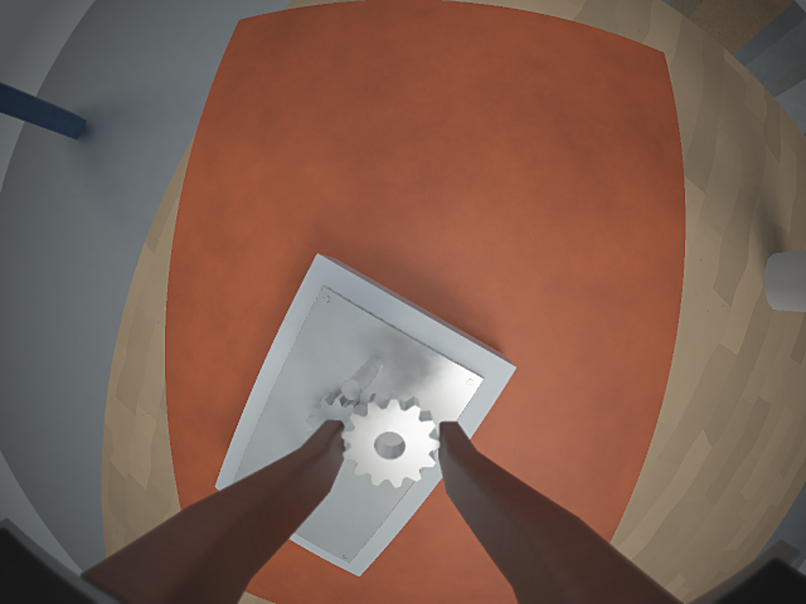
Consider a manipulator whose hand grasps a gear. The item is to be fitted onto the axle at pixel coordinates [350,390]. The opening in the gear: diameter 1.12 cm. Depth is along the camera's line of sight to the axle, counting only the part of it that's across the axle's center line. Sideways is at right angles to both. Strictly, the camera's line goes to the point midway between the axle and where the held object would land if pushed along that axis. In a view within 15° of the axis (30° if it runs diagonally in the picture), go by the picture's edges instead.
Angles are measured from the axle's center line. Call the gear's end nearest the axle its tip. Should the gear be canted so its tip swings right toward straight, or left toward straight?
Right
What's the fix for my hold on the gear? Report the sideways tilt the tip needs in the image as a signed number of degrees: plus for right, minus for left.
4°
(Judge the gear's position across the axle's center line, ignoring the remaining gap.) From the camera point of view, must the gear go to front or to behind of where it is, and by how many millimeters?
To front, 5.8 mm
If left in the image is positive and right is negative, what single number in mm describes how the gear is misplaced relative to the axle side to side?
-22.1 mm
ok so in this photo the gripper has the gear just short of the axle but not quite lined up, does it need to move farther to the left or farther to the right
farther to the left
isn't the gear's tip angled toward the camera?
no
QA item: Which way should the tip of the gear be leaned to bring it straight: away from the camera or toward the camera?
The tip should be leaned 6° toward the camera.
